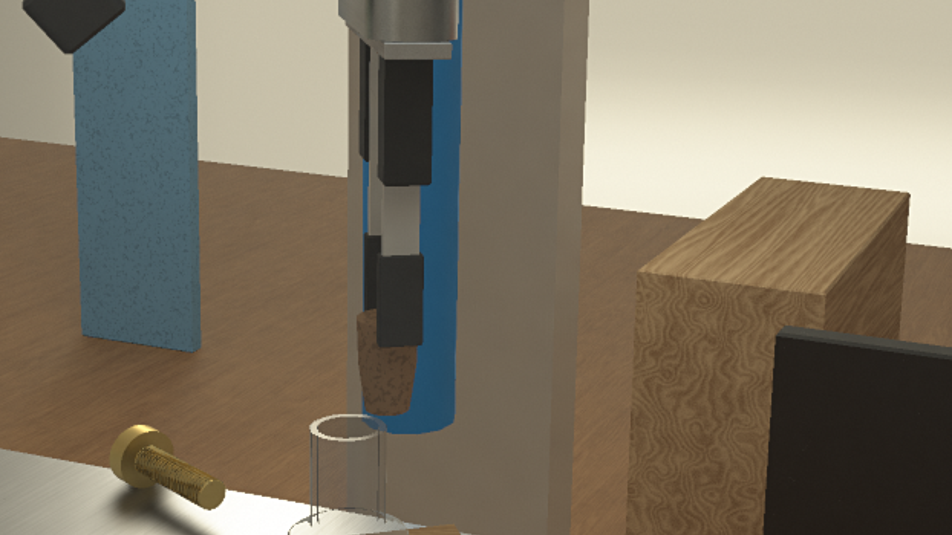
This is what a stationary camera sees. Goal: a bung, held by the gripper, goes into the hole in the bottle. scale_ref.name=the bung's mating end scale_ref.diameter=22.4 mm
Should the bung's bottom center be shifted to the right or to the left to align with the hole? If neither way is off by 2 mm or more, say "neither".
Left
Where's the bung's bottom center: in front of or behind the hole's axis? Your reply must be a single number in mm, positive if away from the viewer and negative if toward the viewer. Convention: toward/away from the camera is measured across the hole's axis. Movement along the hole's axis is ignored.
19.6
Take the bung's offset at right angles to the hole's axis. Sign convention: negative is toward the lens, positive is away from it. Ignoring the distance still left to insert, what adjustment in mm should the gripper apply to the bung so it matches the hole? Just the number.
-19.6
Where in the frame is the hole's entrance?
(348, 427)
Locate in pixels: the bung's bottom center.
(387, 408)
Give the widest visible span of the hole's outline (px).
62 px
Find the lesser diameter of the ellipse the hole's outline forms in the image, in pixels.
22 px
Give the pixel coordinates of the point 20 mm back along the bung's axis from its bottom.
(387, 359)
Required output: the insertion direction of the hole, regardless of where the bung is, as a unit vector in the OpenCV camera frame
[-0.04, 0.97, 0.22]
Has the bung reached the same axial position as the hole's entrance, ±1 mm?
Yes
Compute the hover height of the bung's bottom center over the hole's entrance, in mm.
0.3 mm
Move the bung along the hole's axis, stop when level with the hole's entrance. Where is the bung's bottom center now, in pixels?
(387, 408)
